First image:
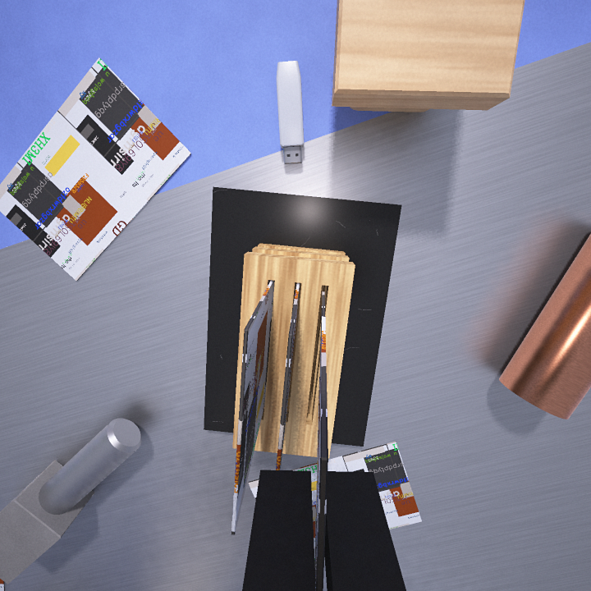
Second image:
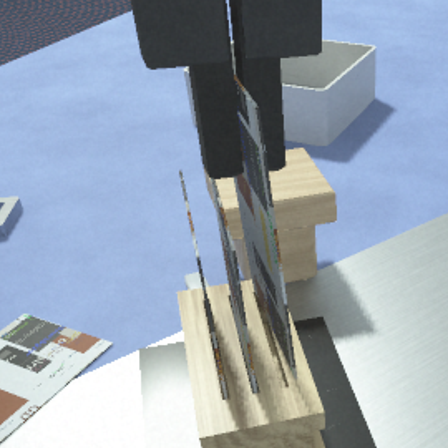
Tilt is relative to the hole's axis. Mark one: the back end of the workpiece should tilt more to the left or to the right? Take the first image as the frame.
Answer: right
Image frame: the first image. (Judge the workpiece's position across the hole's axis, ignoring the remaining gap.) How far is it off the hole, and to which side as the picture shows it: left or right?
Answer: 1.5 mm to the right
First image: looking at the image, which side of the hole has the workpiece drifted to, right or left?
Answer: right
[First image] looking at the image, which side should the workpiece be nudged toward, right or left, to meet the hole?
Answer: left
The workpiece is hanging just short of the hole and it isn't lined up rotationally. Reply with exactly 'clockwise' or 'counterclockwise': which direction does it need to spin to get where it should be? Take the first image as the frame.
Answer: clockwise
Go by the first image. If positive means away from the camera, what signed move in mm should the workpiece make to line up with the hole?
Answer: -1.1 mm
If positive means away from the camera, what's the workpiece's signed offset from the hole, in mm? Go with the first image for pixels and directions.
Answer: +1.1 mm
